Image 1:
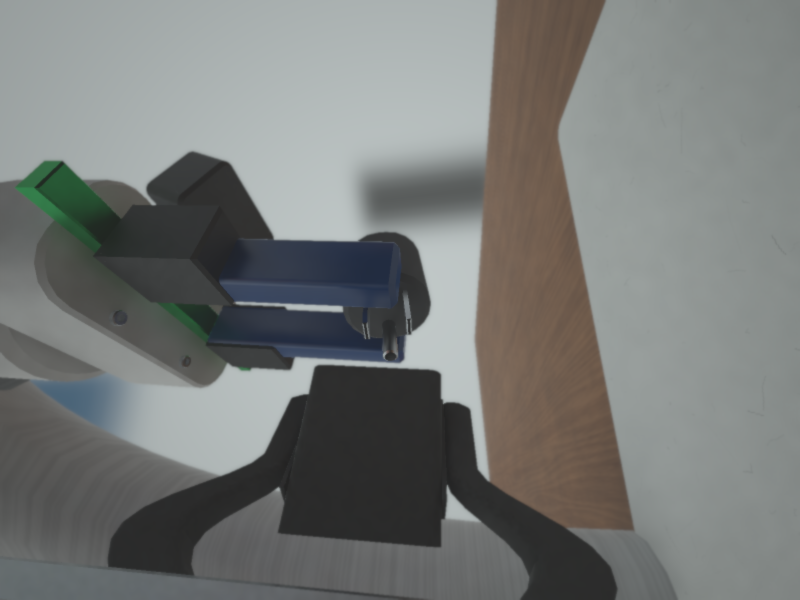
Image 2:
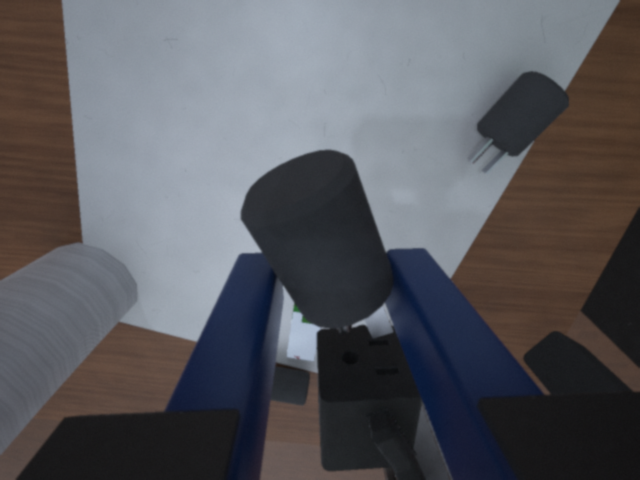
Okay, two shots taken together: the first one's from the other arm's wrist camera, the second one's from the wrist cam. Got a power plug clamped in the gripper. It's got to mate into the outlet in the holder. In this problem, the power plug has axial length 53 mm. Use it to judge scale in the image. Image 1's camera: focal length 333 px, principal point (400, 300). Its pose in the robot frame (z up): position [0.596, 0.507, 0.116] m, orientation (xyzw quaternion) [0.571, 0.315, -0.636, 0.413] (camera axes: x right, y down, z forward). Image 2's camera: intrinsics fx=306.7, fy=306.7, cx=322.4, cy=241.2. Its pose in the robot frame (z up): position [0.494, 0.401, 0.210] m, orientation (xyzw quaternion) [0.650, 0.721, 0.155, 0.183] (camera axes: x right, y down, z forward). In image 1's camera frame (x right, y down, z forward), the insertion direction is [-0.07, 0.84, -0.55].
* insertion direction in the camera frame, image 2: [0.01, 0.91, 0.42]
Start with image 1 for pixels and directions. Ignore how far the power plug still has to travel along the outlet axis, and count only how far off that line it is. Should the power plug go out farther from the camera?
No
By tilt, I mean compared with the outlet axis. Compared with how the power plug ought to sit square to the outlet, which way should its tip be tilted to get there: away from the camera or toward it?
Away from the camera
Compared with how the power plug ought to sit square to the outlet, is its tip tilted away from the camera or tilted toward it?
Toward it
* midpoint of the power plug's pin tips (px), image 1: (389, 342)
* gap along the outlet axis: 14 mm
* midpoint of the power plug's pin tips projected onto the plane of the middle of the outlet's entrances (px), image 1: (384, 389)
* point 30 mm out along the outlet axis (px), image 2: (373, 280)
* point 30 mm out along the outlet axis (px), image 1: (392, 295)
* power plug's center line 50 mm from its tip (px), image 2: (297, 187)
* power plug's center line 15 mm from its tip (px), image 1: (387, 312)
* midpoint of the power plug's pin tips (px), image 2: (362, 322)
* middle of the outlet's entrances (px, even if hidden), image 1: (384, 386)
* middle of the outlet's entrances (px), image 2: (367, 356)
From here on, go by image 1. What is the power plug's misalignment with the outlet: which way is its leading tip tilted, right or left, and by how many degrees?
Right, 6 degrees
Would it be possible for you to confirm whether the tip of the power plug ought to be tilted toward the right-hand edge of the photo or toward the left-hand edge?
It ought to be tilted toward the left-hand edge.
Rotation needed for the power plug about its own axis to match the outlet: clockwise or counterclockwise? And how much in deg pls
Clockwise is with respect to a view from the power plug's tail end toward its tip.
counterclockwise, 1 degree
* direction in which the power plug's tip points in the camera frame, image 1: [0.06, 0.57, -0.82]
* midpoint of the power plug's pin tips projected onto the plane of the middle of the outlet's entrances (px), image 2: (360, 356)
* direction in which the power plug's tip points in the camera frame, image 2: [0.37, 0.76, 0.53]
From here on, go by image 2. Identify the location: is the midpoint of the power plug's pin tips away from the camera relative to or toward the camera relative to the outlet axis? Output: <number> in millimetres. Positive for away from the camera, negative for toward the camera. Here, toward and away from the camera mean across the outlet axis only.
-1
